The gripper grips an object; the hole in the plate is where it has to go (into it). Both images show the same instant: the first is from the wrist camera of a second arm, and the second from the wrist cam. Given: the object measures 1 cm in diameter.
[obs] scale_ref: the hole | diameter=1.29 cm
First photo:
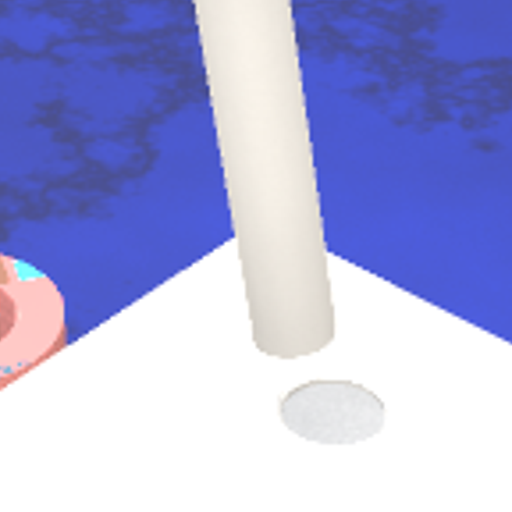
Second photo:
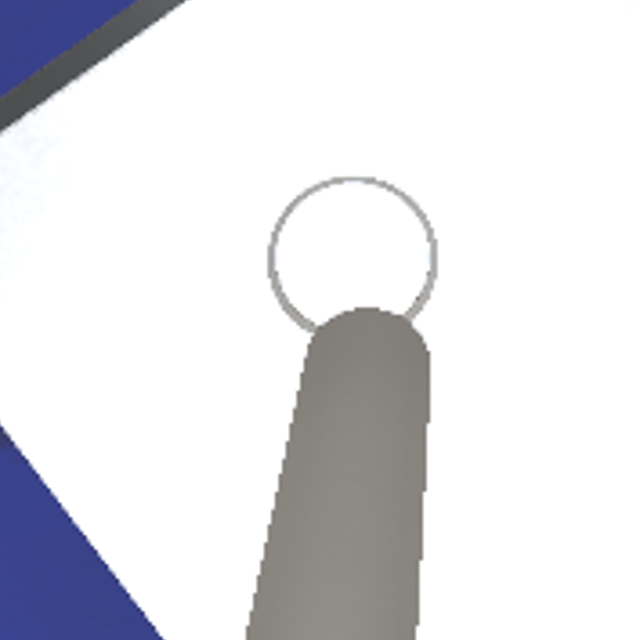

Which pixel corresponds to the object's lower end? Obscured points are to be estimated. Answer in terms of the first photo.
x=294, y=333

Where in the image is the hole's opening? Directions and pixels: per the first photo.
x=333, y=406

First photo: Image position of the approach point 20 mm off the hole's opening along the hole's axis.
x=341, y=276

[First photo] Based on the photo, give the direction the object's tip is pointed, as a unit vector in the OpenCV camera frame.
[0.18, 0.81, 0.56]

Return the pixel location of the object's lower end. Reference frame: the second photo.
x=367, y=367

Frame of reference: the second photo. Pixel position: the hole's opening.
x=353, y=261

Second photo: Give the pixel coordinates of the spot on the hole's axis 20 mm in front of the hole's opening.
x=359, y=314

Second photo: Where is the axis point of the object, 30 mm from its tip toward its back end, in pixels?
x=343, y=549

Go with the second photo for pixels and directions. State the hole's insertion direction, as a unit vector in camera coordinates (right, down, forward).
[-0.01, -0.29, 0.96]

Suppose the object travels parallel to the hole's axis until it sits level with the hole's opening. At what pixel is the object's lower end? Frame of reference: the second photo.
x=362, y=328

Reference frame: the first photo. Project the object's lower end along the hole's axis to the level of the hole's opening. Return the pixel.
x=291, y=418

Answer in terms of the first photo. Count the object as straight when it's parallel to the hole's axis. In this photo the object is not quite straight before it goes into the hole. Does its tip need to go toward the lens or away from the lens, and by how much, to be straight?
Away from the lens, 2°

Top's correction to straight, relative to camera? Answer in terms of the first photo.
2° toward the camera.

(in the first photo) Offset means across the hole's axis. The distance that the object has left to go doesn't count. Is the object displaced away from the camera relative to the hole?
No

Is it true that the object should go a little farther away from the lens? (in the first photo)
Yes

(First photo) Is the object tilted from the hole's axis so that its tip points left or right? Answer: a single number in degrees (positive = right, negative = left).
9
